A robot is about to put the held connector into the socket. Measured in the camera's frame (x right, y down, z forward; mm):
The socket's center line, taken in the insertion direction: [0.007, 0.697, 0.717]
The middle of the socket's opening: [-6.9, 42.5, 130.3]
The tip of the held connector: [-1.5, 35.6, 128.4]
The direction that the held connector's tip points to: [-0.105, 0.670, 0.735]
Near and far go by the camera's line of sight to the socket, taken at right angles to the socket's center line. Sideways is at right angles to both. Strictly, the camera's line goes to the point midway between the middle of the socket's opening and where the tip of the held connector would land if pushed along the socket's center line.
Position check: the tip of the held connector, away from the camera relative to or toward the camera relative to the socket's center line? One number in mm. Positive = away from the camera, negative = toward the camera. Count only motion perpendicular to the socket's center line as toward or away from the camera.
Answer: 3.2
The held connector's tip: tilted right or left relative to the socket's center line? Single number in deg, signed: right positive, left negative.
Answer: -6
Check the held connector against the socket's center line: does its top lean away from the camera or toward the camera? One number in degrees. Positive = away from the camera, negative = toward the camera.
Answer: -2
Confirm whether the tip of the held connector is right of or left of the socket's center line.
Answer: Right
